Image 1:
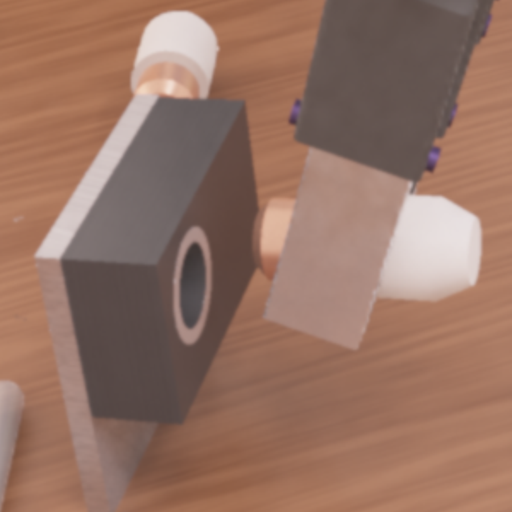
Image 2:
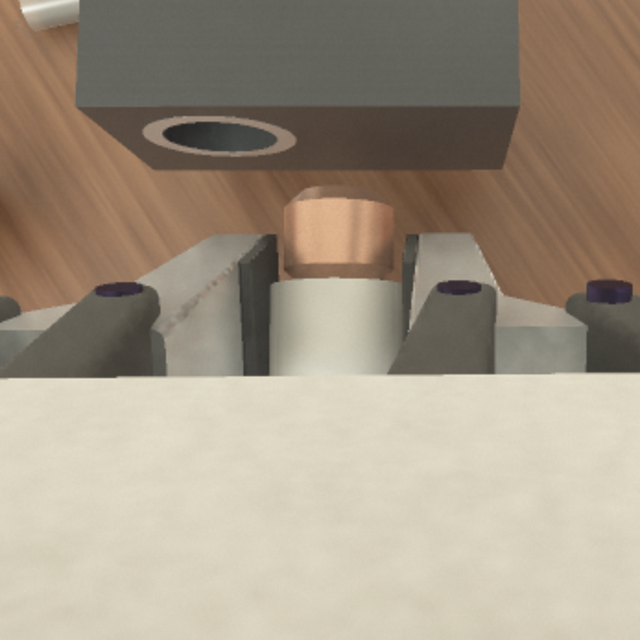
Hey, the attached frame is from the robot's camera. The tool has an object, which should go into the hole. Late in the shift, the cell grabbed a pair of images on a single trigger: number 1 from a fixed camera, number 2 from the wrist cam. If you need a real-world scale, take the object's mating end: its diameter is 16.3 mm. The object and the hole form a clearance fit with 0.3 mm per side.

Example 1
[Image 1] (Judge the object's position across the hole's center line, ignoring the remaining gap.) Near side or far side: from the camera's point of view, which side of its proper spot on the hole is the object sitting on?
Far side
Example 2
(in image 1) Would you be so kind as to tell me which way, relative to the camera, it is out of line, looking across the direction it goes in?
Away from the camera
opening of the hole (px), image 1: (192, 285)
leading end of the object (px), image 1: (261, 238)
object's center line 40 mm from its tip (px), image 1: (461, 250)
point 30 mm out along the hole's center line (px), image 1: (346, 295)
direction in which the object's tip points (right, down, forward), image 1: [-0.97, -0.07, 0.22]
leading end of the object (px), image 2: (339, 193)
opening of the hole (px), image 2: (220, 137)
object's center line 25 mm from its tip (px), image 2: (338, 360)
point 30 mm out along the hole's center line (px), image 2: (216, 337)
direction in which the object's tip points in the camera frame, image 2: [-0.01, -0.99, 0.12]
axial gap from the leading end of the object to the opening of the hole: 8.6 mm
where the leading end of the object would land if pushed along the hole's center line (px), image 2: (340, 137)
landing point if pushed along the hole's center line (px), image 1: (219, 235)
